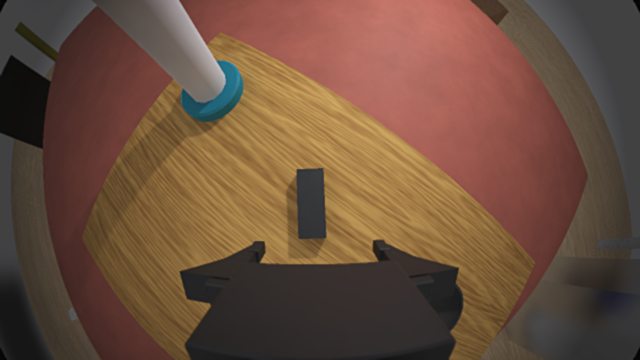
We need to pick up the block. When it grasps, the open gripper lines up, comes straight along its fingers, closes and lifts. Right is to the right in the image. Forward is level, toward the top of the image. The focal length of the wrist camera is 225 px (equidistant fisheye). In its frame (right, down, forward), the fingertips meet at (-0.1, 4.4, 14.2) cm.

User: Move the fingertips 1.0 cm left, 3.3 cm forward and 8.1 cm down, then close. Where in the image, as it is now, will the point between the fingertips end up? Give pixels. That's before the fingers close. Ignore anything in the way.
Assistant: (309, 205)

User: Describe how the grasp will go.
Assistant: The fingers miss it, and close on air.
